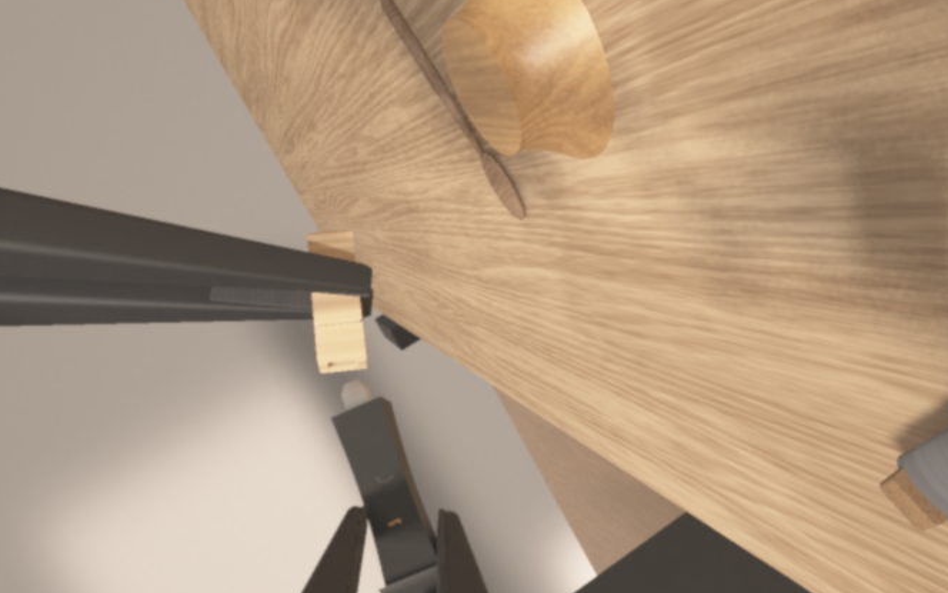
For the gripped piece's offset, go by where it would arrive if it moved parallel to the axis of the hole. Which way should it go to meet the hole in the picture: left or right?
Left
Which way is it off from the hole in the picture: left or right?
Right
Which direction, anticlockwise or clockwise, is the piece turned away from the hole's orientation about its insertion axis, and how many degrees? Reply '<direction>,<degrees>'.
anticlockwise,19
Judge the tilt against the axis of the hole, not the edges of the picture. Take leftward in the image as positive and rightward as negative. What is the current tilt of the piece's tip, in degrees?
12°
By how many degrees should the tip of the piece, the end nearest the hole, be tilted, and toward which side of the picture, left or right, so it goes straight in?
12° to the right
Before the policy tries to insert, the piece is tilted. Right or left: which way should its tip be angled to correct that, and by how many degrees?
Right, 12 degrees
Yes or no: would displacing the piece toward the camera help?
Yes
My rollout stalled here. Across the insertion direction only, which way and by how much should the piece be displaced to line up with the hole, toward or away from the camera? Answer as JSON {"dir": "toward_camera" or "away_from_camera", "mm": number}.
{"dir": "toward_camera", "mm": 3.1}
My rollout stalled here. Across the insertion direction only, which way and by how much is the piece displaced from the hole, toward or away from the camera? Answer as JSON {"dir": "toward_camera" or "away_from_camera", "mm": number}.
{"dir": "away_from_camera", "mm": 3.1}
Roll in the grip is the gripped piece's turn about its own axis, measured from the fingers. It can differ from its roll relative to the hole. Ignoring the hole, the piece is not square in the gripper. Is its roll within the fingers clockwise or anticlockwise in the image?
Anticlockwise
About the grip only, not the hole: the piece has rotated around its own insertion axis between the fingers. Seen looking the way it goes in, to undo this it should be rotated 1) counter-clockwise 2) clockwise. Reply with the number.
2
